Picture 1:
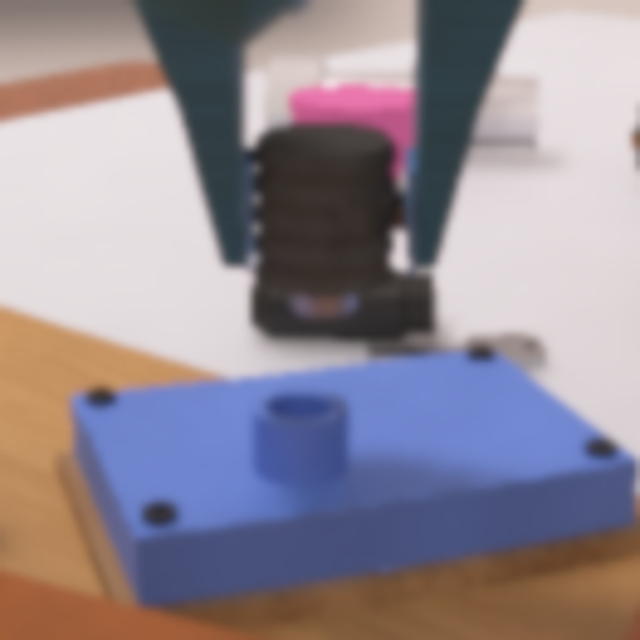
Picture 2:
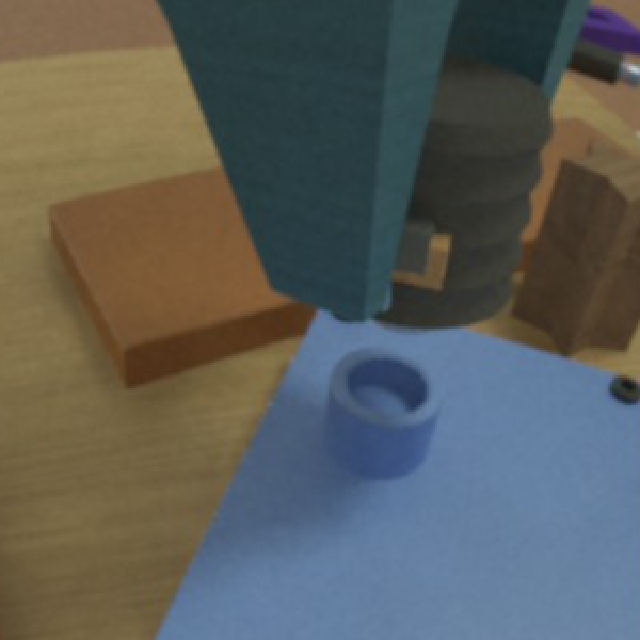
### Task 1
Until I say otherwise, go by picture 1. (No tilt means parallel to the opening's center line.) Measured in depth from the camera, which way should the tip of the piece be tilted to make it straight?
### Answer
Toward the camera

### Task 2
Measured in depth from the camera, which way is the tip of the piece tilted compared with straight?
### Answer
Away from the camera

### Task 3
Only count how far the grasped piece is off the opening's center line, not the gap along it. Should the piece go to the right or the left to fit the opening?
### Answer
It should go to the left.

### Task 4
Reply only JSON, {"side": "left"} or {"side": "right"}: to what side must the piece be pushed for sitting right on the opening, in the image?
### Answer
{"side": "left"}

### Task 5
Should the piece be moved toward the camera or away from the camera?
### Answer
toward the camera

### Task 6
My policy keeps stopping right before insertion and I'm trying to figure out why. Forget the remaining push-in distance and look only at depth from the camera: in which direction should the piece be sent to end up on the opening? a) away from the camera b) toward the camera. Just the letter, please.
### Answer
b
